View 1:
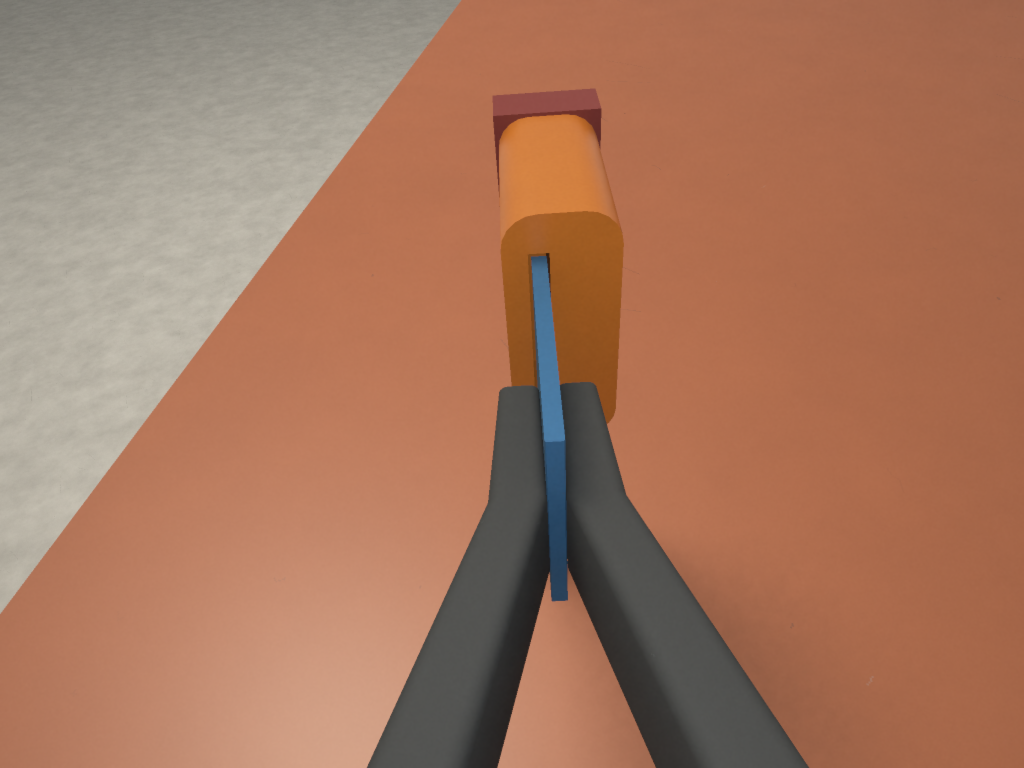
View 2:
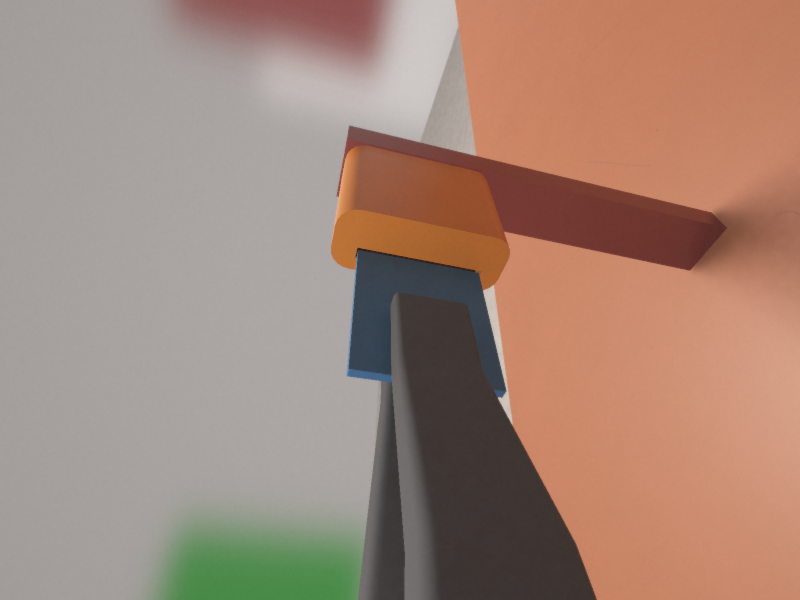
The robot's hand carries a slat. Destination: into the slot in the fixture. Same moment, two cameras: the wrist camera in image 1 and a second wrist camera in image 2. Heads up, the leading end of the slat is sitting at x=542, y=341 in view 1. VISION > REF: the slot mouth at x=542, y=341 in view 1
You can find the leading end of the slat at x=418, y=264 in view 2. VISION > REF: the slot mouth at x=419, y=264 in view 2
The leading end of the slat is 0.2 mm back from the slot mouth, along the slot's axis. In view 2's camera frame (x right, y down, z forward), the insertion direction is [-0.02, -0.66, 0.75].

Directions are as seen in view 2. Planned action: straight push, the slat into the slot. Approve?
Yes. It's lined up and straight, so guide it straight in.
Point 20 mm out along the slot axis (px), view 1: x=547, y=403
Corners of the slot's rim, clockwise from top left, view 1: x=527, y=254, x=549, y=252, x=554, y=413, x=536, y=414
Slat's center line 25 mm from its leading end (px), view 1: x=548, y=421
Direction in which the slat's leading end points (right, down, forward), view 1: [-0.02, -0.67, 0.75]
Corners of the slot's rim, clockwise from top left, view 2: x=357, y=247, x=481, y=271, x=477, y=280, x=355, y=257
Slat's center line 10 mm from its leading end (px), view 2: x=420, y=283
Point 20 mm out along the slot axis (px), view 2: x=422, y=303
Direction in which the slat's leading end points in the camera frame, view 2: [-0.02, -0.67, 0.75]
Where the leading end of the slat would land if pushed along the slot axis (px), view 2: x=418, y=264
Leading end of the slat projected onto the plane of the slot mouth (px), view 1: x=542, y=340
